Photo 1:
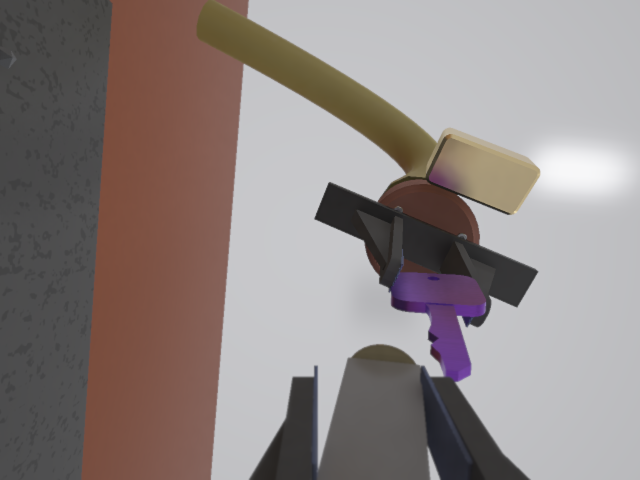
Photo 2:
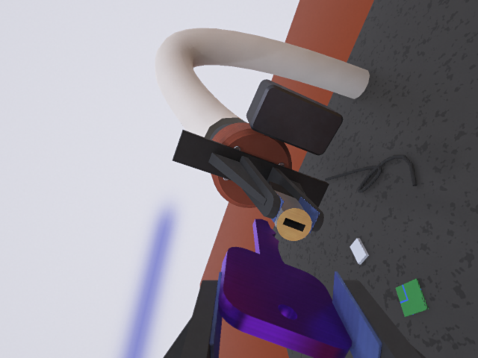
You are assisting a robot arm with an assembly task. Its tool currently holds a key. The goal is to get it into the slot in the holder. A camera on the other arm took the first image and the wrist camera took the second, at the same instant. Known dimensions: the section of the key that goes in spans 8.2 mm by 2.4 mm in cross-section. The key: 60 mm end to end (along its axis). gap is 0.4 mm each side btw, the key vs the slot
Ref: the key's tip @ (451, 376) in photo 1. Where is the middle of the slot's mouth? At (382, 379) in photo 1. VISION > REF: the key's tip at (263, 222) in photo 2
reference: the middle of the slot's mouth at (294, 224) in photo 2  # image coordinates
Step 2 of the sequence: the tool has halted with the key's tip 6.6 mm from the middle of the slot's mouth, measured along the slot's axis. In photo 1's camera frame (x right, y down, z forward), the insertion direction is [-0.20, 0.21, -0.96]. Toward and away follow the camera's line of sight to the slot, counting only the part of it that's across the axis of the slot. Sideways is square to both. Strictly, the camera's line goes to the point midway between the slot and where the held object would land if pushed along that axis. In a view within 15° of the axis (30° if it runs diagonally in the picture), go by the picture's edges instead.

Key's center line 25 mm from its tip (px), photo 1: (440, 321)
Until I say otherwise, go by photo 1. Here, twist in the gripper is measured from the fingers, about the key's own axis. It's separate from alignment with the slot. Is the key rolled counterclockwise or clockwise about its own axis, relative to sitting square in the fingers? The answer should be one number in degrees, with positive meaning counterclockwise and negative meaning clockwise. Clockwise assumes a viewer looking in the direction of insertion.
-22
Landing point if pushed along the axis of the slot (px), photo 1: (456, 396)
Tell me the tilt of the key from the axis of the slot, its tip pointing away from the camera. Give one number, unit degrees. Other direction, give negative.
+1
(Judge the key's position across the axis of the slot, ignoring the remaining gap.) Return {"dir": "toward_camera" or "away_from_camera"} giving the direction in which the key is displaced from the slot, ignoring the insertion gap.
{"dir": "away_from_camera"}
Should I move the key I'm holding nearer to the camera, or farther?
I should move it nearer.
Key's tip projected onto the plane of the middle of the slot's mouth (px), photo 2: (262, 217)
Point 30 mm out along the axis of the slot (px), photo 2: (312, 260)
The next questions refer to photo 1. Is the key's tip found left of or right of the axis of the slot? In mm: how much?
13.0 mm right
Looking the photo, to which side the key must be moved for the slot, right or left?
Left
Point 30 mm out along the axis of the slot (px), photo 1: (387, 315)
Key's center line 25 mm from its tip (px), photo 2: (269, 251)
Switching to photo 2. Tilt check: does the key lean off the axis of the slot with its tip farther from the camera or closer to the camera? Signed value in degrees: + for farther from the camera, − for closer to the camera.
+1
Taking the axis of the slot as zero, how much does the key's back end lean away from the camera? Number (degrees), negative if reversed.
-1
